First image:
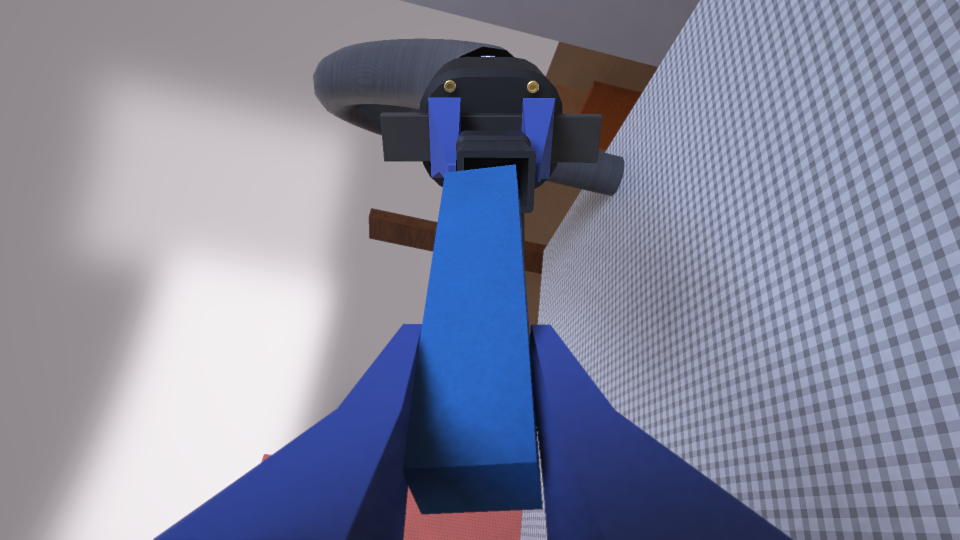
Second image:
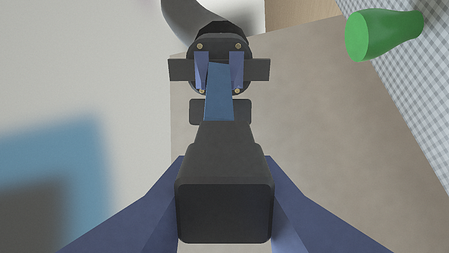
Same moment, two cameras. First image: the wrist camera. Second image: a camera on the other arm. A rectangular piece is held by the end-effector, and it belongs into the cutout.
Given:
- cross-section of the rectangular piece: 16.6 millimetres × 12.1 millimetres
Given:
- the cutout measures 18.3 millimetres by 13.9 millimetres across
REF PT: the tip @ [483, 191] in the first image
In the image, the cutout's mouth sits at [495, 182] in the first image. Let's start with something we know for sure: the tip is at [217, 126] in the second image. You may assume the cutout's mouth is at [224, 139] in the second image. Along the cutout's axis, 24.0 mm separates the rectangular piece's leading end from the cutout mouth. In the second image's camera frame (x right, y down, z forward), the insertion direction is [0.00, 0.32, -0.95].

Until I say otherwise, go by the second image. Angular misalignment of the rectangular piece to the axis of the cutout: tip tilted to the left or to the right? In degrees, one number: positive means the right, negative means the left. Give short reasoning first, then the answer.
Tip at [217, 126]
50 mm back along its center line: [218, 84]
If it were straight, that would be at [219, 105]
The difference has a component of 2.2 px to the left
At about 1.33 px/mm, that's 2.2 / 1.33 = 1.7 mm
Its tail end leans asin(1.7 / 50) = 2° that way, so its tip points to the right
=> 2

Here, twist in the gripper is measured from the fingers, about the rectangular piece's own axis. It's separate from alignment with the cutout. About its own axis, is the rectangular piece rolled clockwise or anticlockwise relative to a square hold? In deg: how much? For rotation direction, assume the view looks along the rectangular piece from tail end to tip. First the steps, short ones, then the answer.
Across its tip, its midline runs from [203, 125] to [232, 128]
Square in the fingers, that would run from [203, 126] to [232, 126]
So it's rolled about 8° anticlockwise
=> anticlockwise, 8°

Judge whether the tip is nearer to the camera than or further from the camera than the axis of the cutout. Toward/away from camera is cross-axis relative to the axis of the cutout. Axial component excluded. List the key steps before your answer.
Tip at [217, 126], cutout at [224, 139]
Gap along the axis ≈ 24.0 mm
Pushed straight in, it lands at [216, 143]
Its miss has a component of 4.5 px further from the camera
Scale that way ≈ 1.99 px/mm
Offset = 4.5 / 1.99 = 2.3 mm
=> further

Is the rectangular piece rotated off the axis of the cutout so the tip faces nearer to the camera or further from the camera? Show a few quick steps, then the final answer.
Tip at [217, 126]
50 mm back along its center line: [218, 84]
If it were straight, that would be at [219, 105]
The difference has a component of 22.4 px nearer to the camera
At about 1.32 px/mm, that's 22.4 / 1.32 = 17.0 mm
Its tail end leans asin(17.0 / 50) = 20° that way, so its tip points further from the camera
=> further

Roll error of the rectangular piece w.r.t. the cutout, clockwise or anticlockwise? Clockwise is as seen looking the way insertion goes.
anticlockwise
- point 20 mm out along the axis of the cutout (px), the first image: [498, 196]
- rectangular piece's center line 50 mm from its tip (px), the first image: [478, 350]
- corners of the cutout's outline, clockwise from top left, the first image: [463, 157], [528, 157], [526, 206], [464, 205]
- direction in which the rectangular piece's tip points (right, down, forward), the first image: [0.02, -0.64, 0.77]
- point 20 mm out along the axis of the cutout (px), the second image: [224, 125]
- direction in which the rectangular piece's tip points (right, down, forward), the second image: [0.02, 0.62, -0.78]
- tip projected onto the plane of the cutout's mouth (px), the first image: [483, 174]
